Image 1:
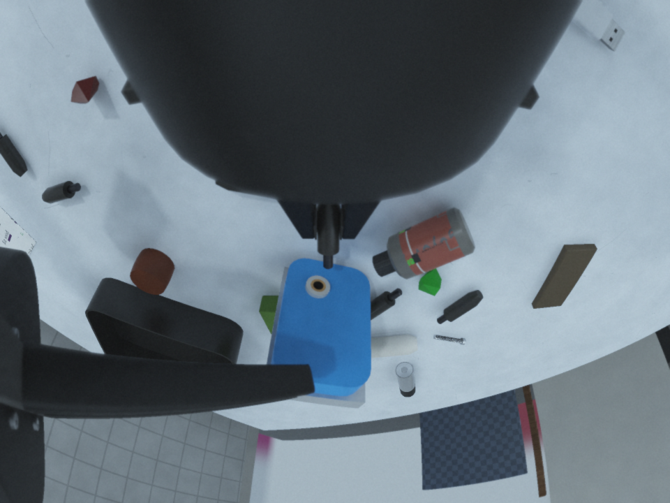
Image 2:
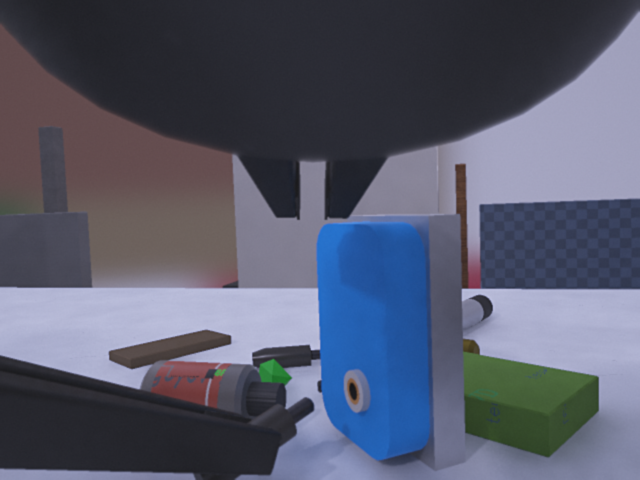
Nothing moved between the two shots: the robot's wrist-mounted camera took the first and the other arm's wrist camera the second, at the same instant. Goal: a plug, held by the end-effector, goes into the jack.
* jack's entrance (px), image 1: (318, 285)
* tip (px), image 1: (328, 267)
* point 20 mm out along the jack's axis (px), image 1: (326, 263)
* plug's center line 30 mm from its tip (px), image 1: (328, 217)
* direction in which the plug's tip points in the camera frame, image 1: [-0.02, 0.85, 0.52]
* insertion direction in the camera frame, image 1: [-0.25, 0.65, 0.71]
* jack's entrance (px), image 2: (353, 391)
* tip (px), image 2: (310, 403)
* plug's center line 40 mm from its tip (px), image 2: (207, 473)
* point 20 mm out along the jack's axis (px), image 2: (299, 402)
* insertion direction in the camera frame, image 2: [0.91, -0.06, 0.41]
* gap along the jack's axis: 1.51 cm
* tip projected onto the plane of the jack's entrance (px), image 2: (350, 394)
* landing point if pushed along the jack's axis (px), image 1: (321, 283)
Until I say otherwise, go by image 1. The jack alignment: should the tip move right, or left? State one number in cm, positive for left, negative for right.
0.15
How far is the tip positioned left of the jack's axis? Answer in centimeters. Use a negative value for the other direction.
-0.15
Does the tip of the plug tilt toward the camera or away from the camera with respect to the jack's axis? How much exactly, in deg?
toward, 13 degrees
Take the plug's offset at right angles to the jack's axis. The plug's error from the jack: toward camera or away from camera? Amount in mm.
Away from camera, 2.2 mm.
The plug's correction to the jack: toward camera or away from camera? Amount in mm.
Toward camera, 2.2 mm.
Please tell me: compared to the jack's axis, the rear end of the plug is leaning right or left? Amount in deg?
left, 17 degrees
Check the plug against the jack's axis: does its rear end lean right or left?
left
